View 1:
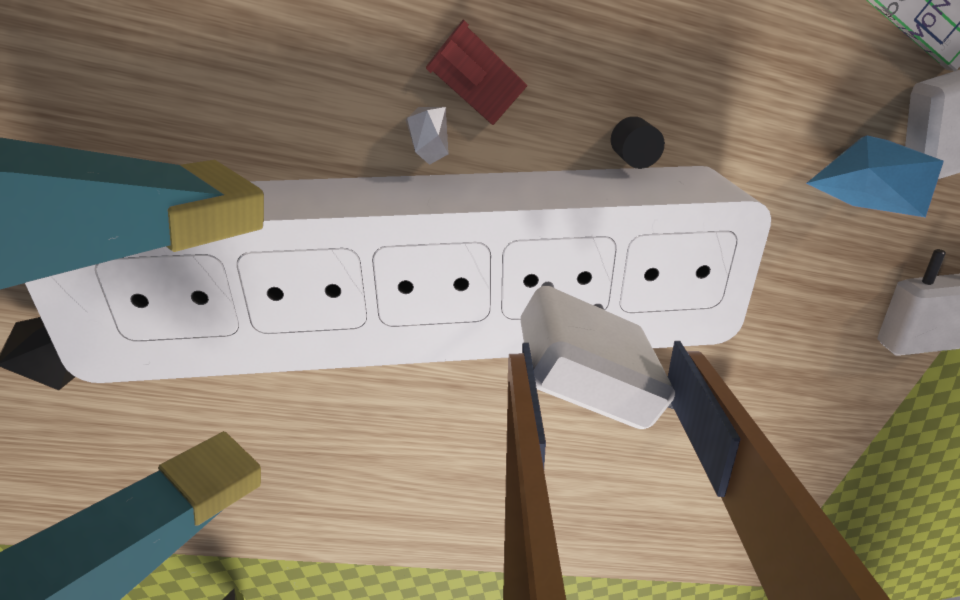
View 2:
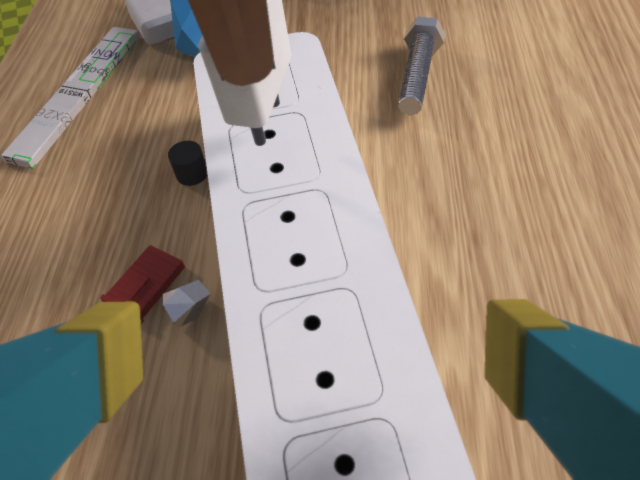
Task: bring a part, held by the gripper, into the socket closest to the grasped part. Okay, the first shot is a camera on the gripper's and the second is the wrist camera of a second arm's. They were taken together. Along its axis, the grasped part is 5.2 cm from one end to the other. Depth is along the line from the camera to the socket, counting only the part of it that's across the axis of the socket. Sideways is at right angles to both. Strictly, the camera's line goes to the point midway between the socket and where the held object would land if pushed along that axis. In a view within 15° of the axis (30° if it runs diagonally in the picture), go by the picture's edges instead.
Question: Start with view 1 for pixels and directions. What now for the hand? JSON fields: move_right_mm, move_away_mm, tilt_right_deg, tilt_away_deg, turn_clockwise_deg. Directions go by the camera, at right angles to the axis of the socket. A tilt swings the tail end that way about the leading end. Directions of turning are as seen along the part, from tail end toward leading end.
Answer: {"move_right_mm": -1.8, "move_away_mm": -0.9, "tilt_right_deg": 3, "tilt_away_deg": 5, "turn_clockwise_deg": -26}
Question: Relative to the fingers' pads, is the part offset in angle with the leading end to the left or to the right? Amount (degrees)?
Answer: 0°
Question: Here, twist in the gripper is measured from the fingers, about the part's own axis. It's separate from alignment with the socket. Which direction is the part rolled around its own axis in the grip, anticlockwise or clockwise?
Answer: Clockwise
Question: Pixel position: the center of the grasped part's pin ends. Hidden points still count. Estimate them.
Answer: (572, 297)
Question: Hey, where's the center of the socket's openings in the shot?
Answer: (557, 279)
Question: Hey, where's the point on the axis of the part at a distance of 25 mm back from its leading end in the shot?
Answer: (585, 337)
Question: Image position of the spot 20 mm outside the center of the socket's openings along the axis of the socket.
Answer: (571, 309)
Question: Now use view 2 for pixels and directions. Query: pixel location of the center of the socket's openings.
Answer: (272, 150)
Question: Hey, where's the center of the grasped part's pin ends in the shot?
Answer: (267, 122)
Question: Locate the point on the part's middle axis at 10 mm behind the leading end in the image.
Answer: (263, 103)
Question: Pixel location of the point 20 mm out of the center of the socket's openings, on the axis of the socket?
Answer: (265, 111)
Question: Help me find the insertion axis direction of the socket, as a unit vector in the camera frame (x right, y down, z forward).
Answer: [0.06, 0.58, 0.81]
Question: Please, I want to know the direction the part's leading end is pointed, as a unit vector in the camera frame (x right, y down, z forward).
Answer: [0.09, 0.50, 0.86]
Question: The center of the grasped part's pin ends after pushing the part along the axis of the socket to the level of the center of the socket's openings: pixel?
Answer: (272, 147)
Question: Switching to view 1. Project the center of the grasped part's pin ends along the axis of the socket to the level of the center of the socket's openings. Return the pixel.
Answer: (563, 279)
